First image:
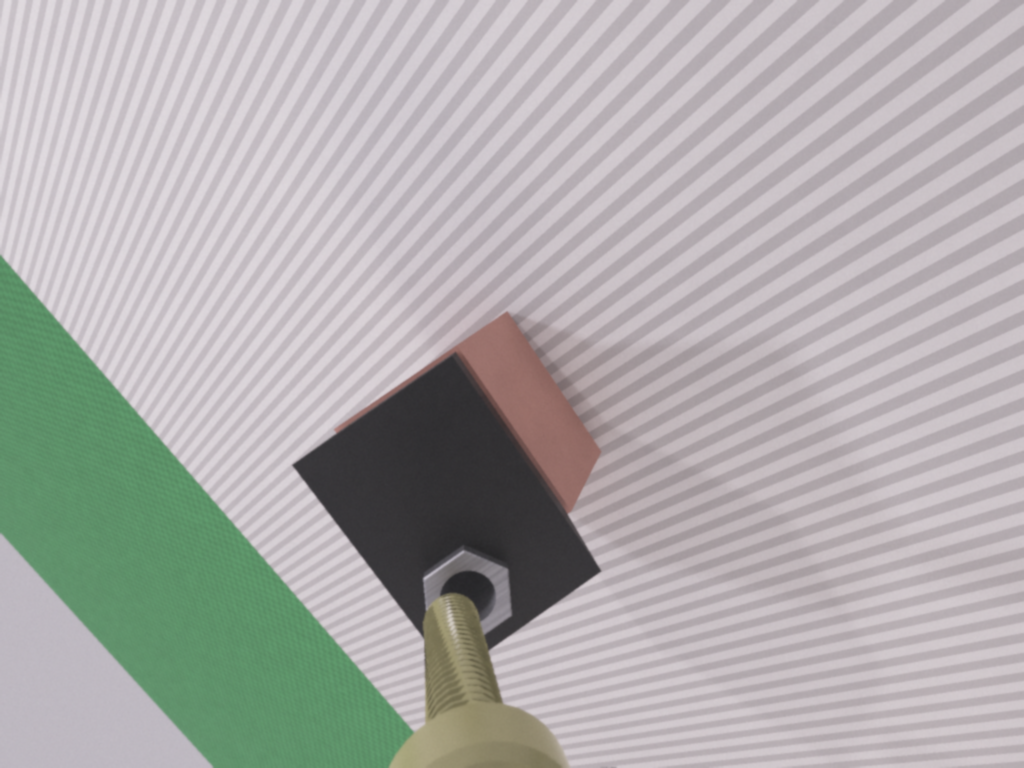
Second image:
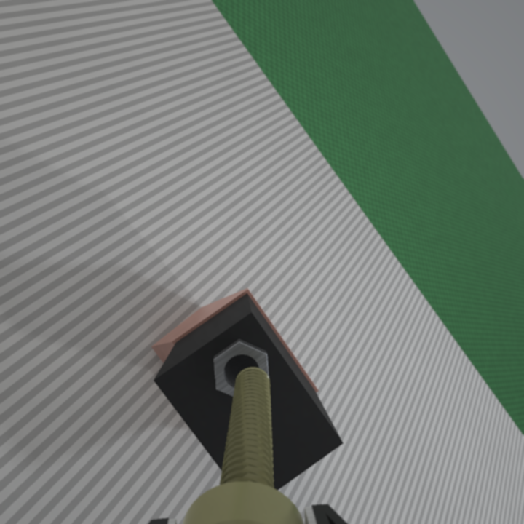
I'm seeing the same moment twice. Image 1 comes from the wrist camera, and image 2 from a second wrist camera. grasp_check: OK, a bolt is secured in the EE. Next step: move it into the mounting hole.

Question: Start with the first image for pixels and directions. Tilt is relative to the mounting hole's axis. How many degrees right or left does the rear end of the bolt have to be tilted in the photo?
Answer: 5° left.
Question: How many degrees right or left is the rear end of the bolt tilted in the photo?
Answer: 5° right.
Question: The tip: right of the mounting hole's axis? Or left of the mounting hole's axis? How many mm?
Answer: left, 5 mm
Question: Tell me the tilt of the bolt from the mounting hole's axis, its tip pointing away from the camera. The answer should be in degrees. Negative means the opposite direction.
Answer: 7
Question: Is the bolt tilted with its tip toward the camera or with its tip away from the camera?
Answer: It's tilted 7° with its tip away from the camera.
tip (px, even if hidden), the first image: (451, 620)
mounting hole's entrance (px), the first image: (468, 597)
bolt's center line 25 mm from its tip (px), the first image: (457, 662)
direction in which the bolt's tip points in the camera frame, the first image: [-0.17, 0.04, 0.98]
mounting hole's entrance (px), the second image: (241, 371)
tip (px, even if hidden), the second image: (252, 382)
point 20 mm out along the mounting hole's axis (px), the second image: (242, 390)
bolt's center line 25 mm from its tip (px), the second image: (250, 417)
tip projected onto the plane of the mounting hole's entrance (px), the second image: (251, 371)
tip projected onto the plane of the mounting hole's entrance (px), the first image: (452, 598)
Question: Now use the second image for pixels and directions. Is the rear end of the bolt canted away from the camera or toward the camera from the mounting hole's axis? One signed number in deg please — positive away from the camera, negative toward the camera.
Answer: 6
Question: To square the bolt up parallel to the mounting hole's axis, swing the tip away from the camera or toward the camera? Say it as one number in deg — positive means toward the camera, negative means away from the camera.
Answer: -6
